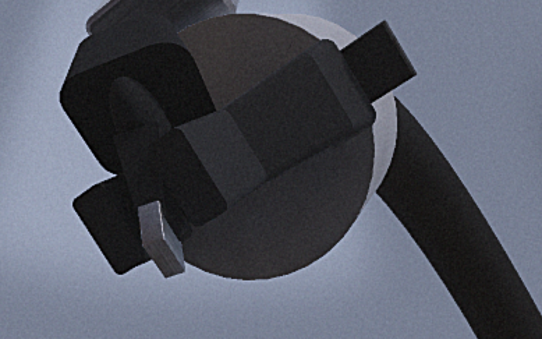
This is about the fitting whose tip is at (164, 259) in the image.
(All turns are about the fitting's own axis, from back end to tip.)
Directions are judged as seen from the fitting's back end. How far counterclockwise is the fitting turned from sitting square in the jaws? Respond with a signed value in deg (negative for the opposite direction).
+20
